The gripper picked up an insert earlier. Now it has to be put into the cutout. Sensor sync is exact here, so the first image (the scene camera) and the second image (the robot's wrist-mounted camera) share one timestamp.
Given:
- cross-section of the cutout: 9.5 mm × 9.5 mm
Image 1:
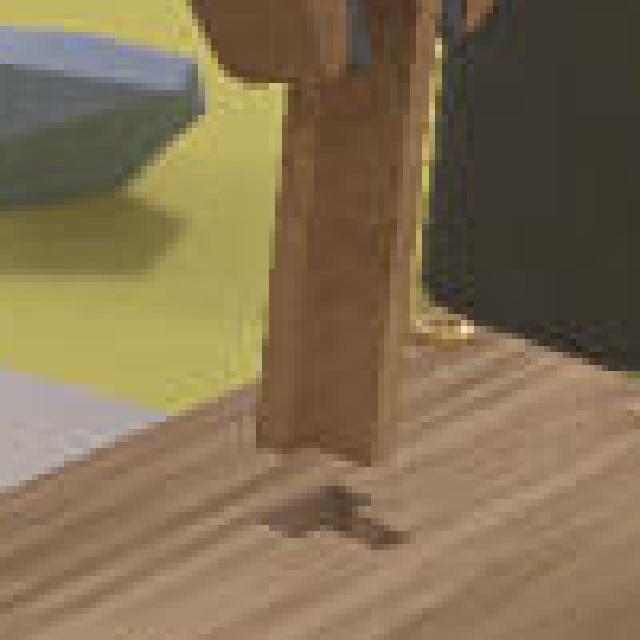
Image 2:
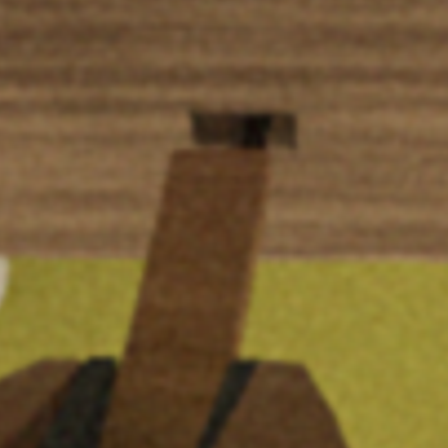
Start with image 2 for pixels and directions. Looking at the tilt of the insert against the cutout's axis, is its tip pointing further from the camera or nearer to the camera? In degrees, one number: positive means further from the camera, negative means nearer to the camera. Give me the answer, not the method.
0
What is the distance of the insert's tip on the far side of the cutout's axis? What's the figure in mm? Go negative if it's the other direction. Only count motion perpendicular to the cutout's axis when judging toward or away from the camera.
0
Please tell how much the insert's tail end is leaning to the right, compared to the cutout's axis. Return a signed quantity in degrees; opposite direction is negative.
0
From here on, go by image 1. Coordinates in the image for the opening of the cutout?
[345, 522]
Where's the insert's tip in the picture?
[336, 446]
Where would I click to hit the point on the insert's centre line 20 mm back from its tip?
[361, 188]
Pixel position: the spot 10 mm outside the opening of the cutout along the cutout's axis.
[357, 397]
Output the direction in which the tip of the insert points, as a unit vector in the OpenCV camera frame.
[-0.06, 0.89, 0.45]
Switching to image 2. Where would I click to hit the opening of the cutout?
[246, 154]
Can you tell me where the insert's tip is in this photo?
[226, 188]
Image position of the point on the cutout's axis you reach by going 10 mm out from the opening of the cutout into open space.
[233, 221]
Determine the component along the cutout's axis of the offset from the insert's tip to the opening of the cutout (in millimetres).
6
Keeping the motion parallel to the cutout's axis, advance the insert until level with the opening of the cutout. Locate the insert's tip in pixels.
[234, 147]
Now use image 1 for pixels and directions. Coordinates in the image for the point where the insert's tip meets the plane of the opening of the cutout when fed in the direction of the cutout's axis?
[328, 523]
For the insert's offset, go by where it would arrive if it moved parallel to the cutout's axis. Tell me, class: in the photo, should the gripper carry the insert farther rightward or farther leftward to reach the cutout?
It should carry it farther rightward.
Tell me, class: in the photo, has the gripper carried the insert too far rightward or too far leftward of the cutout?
It has carried it too far leftward.
